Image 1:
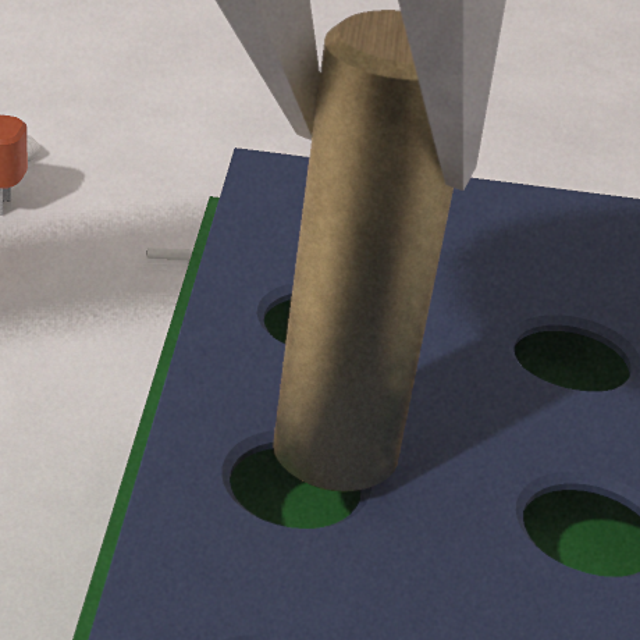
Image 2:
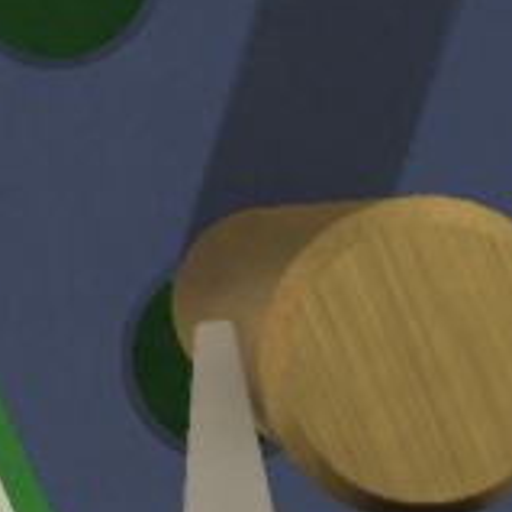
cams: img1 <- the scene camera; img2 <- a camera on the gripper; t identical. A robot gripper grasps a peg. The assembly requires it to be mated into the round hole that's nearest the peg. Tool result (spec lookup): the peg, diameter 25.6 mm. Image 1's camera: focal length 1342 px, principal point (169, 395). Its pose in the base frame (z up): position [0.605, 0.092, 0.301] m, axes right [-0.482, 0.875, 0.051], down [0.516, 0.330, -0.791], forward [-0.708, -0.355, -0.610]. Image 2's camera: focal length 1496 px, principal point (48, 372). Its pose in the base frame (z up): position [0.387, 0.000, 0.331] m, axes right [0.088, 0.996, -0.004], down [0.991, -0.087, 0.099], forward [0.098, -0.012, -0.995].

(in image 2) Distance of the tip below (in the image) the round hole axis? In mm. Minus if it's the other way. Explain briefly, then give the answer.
Tip at (264, 302), round hole at (229, 356)
Gap along the axis ≈ 2.5 mm
Pushed straight in, it lands at (261, 301)
Its miss has a component of 55.2 px toward the top of the picture
Scale that way ≈ 7.21 px/mm
Offset = 55.2 / 7.21 = 7.7 mm
Answer: -7.7
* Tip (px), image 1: (334, 456)
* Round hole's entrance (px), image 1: (296, 476)
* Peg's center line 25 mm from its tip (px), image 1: (350, 358)
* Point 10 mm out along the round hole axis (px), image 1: (301, 439)
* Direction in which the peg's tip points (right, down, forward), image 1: [-0.05, 0.79, 0.61]
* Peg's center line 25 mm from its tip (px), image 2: (293, 313)
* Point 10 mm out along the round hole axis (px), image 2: (238, 363)
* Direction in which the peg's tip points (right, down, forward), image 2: [0.00, -0.10, 1.00]
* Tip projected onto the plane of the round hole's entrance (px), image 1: (333, 465)
